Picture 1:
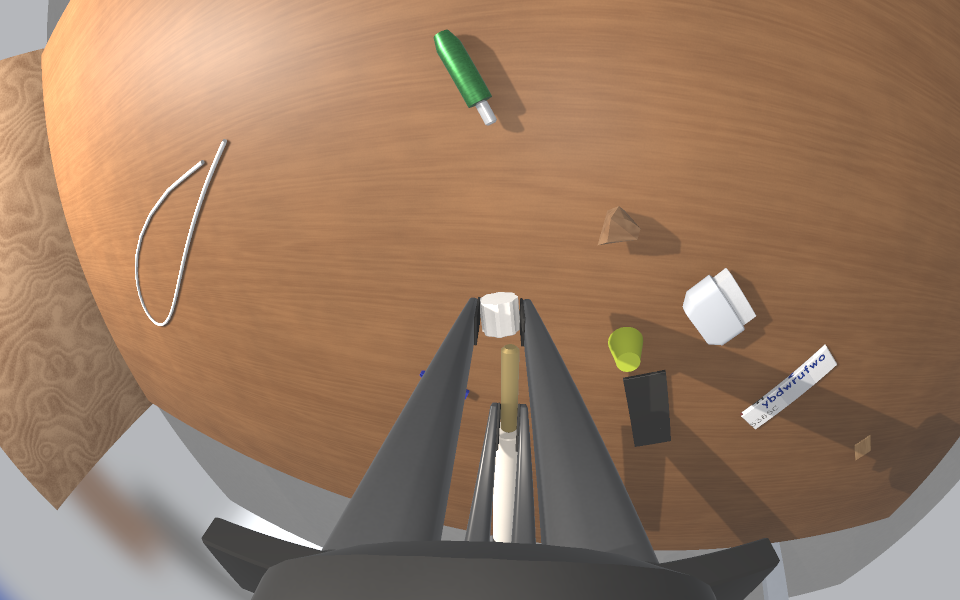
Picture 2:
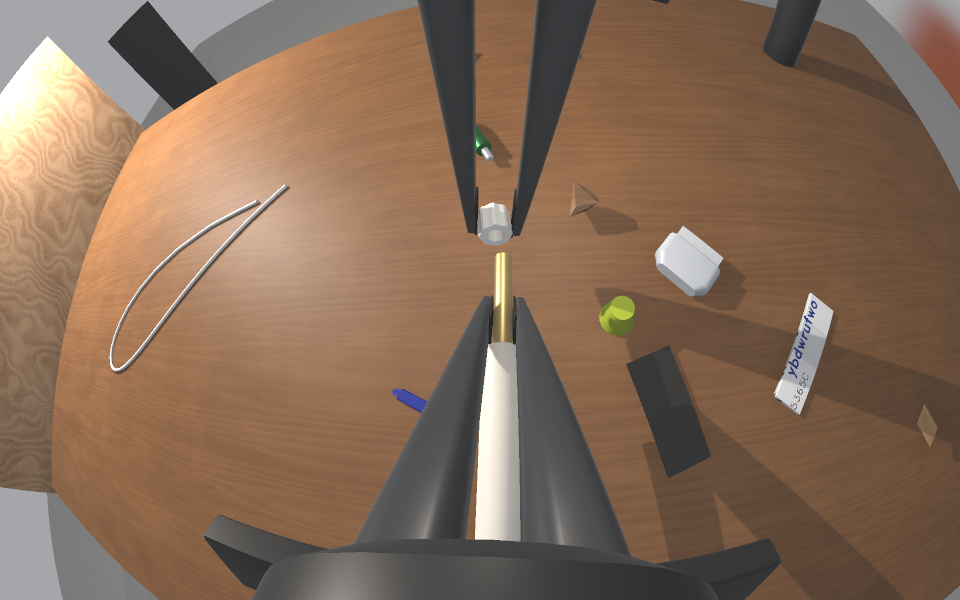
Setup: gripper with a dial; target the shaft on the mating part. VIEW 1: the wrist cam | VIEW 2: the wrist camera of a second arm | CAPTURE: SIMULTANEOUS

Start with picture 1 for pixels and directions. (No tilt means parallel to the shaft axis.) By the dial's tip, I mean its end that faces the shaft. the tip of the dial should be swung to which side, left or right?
left

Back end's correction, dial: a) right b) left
a

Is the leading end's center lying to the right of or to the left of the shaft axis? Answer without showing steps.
left

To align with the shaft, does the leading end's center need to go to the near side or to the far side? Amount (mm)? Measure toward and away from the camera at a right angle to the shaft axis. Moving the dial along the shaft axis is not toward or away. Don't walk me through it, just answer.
far side, 2.8 mm

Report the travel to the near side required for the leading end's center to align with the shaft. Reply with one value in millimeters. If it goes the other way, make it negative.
-2.8
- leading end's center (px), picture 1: (501, 330)
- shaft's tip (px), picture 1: (510, 346)
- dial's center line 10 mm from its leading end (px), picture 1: (499, 307)
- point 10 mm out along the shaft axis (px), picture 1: (510, 325)
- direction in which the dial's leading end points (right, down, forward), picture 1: [0.12, 0.94, 0.31]
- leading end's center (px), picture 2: (495, 235)
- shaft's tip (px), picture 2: (503, 255)
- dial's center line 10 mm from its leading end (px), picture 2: (493, 220)
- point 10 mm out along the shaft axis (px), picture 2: (503, 238)
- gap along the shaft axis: 9.2 mm
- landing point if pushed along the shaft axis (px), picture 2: (495, 251)
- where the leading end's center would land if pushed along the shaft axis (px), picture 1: (501, 349)

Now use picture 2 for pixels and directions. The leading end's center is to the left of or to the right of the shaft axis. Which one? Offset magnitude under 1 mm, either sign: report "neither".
left

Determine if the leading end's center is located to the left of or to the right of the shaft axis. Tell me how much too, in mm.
left, 3.6 mm
